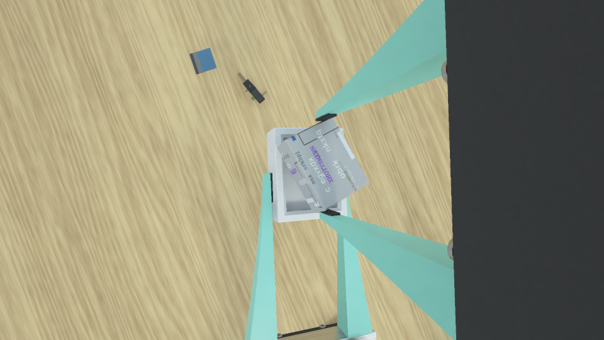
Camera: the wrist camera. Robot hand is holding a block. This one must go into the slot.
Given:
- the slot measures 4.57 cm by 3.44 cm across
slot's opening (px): [312, 173]
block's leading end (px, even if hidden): [316, 167]
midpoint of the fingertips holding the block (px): [321, 165]
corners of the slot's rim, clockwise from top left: [284, 137], [335, 137], [338, 207], [287, 212]
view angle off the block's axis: 23.3°
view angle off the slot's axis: 20.1°
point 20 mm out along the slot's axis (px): [324, 172]
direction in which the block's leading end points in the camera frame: [-0.31, 0.18, 0.93]
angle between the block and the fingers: 9.9°
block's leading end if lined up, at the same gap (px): [314, 173]
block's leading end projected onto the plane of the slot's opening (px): [314, 168]
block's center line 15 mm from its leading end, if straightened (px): [325, 167]
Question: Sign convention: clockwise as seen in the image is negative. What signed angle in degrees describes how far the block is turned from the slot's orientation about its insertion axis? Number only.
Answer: 25.5
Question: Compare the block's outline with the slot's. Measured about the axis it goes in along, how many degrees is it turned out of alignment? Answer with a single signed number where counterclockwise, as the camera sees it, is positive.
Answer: +25.5 degrees
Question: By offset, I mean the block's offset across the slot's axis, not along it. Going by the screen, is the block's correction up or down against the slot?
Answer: The correction is down on the screen.
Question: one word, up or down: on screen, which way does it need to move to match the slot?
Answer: down
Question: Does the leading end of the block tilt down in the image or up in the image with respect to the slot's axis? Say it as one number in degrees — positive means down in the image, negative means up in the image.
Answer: 8.1
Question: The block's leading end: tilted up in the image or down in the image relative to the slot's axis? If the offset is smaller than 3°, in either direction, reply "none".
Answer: down
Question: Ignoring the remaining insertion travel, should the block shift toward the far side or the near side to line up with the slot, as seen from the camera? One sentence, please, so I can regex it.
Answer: It should shift toward the near side.
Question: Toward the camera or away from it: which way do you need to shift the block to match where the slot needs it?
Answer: Toward
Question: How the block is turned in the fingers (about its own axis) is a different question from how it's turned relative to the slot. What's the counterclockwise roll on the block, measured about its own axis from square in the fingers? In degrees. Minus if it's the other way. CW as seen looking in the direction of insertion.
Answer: 25.5
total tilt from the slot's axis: 8.1°
